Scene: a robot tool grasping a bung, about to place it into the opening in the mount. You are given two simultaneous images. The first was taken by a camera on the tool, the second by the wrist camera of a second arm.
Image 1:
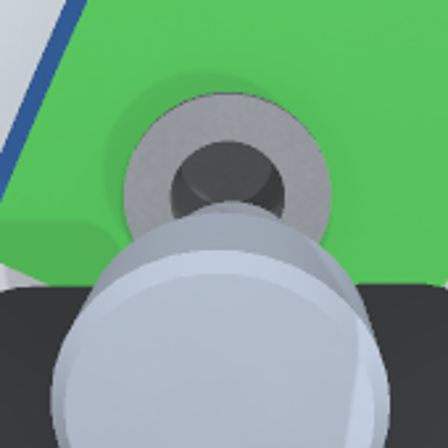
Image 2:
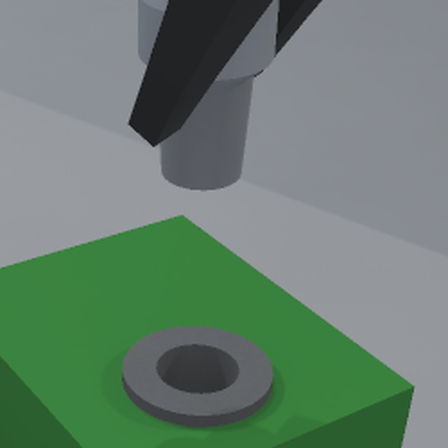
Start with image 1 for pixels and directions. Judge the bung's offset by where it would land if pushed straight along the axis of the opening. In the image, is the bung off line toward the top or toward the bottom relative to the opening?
Toward the top

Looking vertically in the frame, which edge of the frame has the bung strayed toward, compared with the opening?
The top edge

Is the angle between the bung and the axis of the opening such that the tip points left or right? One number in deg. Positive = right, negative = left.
+2

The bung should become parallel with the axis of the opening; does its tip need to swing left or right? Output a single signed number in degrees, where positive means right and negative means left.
-2
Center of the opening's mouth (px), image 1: (227, 198)
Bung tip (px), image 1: (232, 272)
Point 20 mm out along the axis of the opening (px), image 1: (229, 239)
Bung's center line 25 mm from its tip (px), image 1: (221, 395)
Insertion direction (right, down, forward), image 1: [0.01, -0.29, 0.96]
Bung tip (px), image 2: (201, 170)
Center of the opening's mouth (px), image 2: (197, 368)
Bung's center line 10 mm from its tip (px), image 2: (203, 110)
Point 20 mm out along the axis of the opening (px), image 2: (204, 269)
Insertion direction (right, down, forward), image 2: [-0.02, 0.81, 0.59]
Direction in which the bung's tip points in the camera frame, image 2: [0.00, 0.78, 0.62]
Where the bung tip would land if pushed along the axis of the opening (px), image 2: (189, 364)
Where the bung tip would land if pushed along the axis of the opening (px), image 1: (228, 184)
